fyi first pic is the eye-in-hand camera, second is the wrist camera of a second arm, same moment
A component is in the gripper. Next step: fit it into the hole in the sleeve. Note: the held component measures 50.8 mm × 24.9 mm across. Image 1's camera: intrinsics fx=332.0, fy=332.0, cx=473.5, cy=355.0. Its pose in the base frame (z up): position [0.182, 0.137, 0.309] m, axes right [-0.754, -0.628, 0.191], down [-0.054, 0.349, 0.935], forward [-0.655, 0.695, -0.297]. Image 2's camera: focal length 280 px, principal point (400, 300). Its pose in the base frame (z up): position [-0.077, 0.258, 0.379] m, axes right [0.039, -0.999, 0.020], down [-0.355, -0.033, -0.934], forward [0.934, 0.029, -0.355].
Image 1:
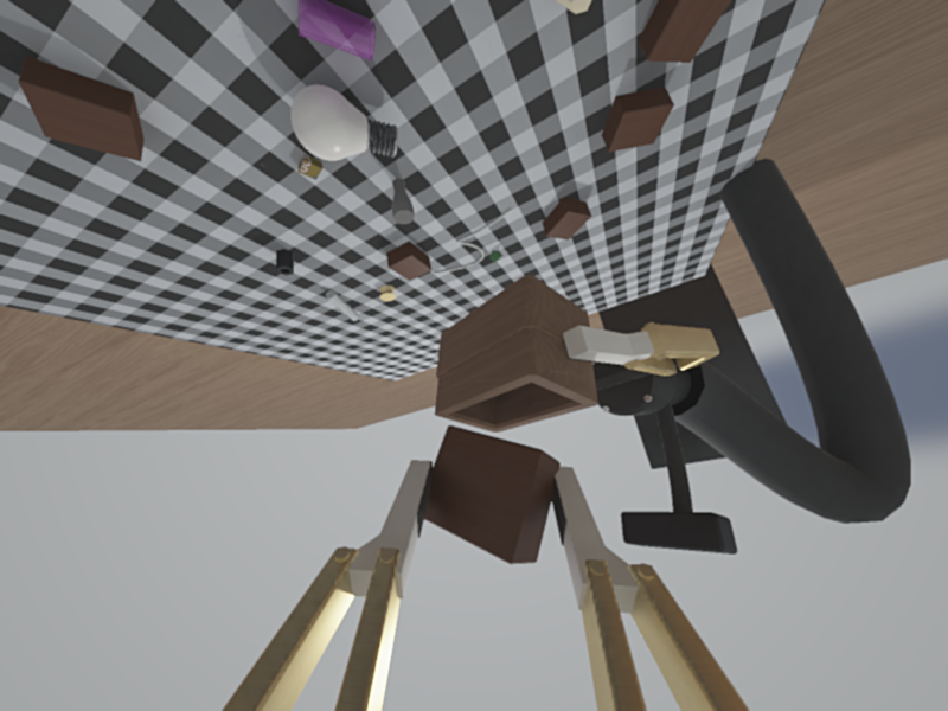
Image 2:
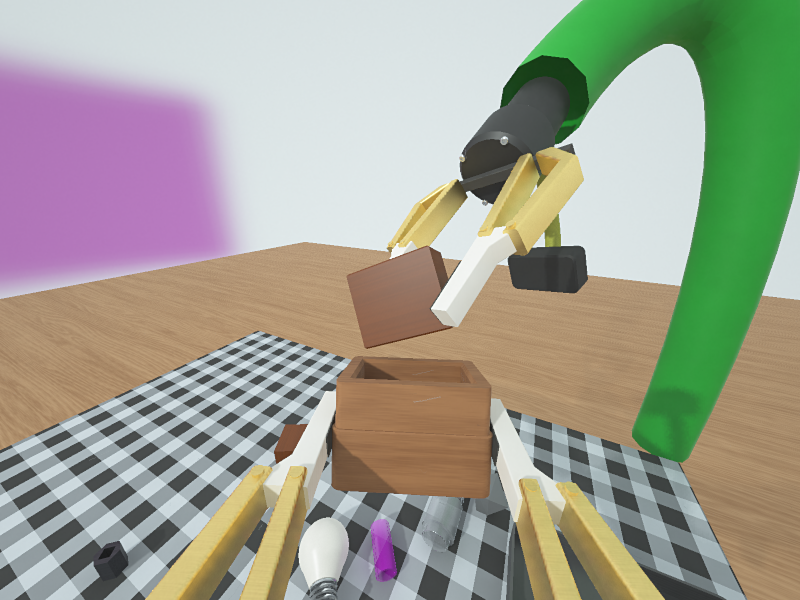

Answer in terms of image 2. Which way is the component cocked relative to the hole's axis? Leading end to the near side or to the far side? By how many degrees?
near side, 7 degrees
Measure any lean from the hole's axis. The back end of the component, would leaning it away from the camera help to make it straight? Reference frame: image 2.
No
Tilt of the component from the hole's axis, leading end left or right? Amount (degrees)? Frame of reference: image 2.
right, 17 degrees
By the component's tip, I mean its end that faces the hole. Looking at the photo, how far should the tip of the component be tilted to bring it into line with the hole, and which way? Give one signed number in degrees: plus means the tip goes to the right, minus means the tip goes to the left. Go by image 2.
-17°
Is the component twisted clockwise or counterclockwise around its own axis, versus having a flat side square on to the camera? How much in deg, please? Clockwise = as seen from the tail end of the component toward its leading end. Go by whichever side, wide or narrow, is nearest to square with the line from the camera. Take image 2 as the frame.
clockwise, 21 degrees
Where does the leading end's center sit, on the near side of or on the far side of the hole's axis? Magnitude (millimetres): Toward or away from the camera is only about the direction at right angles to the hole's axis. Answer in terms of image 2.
far side, 5 mm
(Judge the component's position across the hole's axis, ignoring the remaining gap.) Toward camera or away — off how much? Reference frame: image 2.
5 mm away from the camera.
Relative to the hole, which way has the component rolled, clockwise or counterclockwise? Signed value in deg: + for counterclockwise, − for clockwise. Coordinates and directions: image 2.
-20
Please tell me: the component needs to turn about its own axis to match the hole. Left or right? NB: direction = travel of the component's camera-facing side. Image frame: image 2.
right
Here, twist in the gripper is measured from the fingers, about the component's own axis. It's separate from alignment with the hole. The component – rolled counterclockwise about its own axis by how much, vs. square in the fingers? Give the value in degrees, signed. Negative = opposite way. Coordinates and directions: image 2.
30
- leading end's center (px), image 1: (502, 442)
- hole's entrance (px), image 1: (510, 409)
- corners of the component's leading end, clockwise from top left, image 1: (450, 424), (540, 448), (558, 460), (474, 437)
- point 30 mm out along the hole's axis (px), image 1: (510, 470)
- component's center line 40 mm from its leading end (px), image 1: (475, 530)
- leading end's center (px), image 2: (413, 336)
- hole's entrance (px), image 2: (412, 369)
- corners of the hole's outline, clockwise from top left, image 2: (364, 359), (460, 363), (472, 382), (354, 377)
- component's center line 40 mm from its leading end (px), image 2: (395, 268)
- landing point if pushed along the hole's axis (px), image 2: (412, 366)
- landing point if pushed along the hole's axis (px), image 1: (502, 407)
